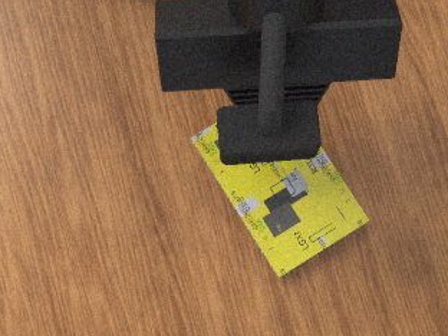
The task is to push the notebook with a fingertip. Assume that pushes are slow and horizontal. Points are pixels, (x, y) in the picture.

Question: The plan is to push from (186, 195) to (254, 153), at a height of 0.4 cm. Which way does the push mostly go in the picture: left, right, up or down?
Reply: right

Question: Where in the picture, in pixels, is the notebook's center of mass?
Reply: (279, 180)

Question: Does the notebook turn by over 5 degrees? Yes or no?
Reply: Yes
